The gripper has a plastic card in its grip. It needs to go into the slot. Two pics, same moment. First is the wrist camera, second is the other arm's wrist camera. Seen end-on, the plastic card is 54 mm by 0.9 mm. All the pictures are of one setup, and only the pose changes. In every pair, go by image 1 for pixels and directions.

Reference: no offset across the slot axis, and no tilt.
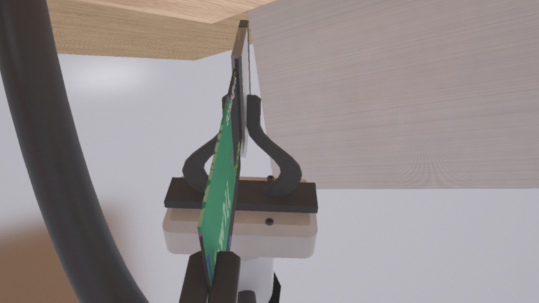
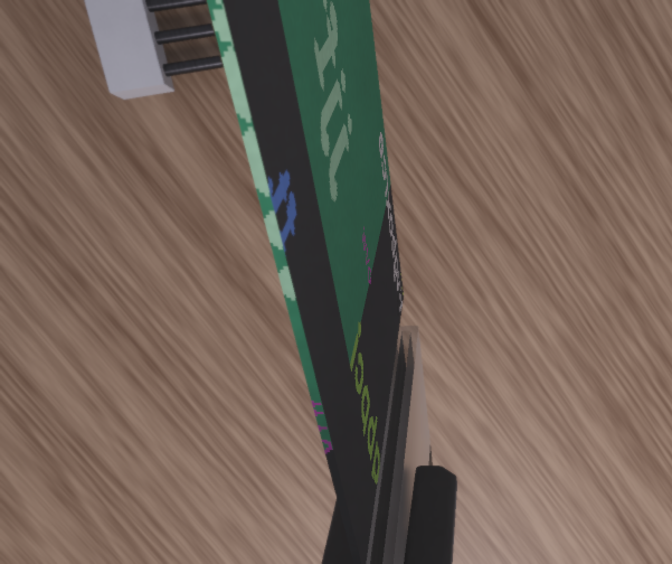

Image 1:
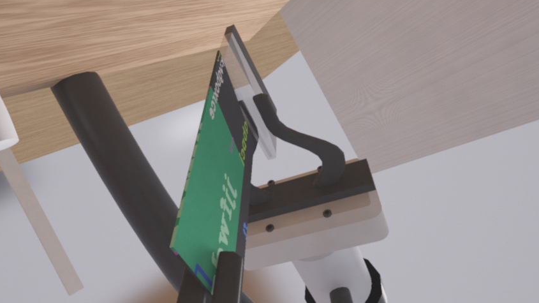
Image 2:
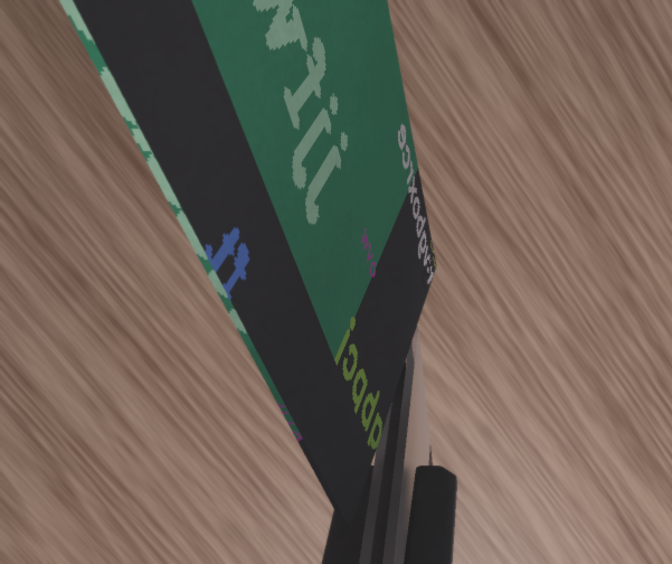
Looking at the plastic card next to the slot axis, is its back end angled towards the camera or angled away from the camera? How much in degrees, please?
Away, 8°
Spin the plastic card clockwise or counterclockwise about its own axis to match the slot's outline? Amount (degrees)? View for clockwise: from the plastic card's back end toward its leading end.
Counterclockwise, 11°
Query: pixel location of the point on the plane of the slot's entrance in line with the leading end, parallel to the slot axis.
[238, 97]
